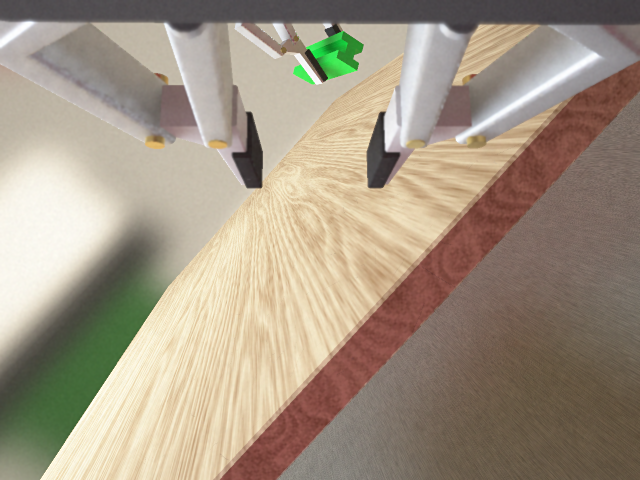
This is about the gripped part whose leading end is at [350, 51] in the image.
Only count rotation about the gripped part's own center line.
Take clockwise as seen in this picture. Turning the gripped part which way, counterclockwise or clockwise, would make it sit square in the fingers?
clockwise

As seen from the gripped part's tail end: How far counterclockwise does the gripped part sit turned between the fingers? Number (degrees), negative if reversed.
-29
